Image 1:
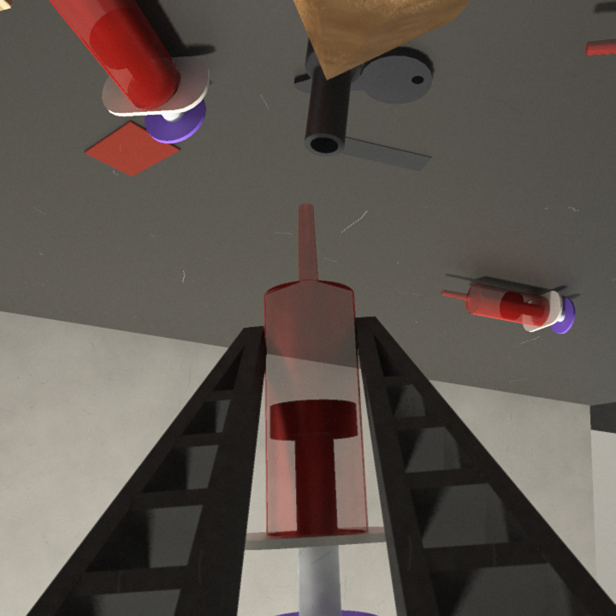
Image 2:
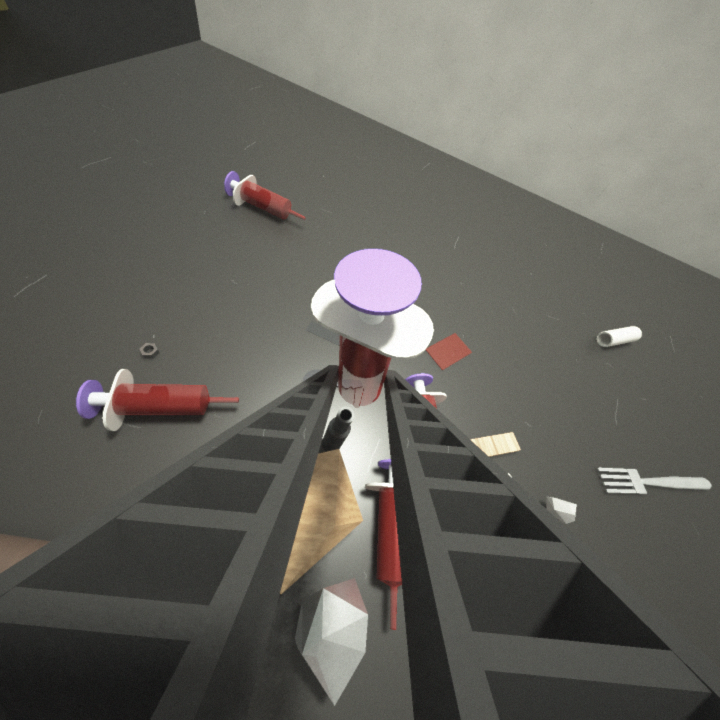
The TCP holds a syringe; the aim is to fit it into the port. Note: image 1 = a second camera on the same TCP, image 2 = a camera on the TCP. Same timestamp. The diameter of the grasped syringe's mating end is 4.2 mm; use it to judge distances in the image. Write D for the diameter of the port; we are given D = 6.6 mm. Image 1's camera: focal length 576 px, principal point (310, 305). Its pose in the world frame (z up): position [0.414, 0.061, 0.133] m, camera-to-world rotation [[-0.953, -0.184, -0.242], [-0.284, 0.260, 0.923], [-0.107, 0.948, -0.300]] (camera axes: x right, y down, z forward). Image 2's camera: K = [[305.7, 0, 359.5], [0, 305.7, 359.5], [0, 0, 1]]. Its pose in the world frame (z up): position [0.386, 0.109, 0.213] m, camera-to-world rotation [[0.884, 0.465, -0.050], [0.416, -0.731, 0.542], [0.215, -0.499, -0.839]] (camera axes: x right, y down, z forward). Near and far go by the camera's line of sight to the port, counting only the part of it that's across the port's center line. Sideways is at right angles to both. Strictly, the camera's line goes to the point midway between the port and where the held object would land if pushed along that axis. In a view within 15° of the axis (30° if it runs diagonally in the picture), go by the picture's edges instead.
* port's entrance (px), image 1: (324, 145)
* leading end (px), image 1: (305, 207)
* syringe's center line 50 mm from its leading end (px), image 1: (313, 434)
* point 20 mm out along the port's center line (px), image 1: (315, 223)
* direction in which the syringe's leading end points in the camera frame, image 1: [-0.03, -0.95, 0.31]
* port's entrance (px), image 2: (346, 414)
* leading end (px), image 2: (356, 404)
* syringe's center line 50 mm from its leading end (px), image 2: (366, 349)
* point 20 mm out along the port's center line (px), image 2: (353, 400)
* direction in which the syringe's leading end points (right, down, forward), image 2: [-0.08, 0.52, 0.85]
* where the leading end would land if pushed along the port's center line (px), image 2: (350, 416)
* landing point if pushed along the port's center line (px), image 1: (313, 143)
